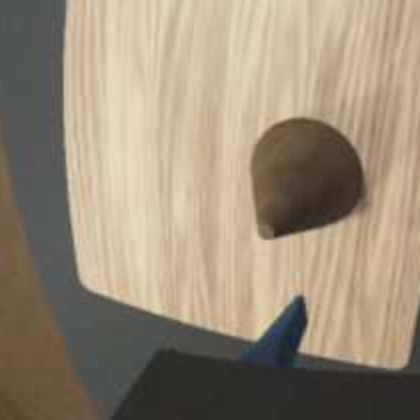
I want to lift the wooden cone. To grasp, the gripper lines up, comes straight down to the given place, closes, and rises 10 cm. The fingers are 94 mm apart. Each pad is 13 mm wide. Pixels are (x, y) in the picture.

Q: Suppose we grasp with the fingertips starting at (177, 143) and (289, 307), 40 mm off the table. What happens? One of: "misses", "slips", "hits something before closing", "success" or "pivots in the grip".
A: misses
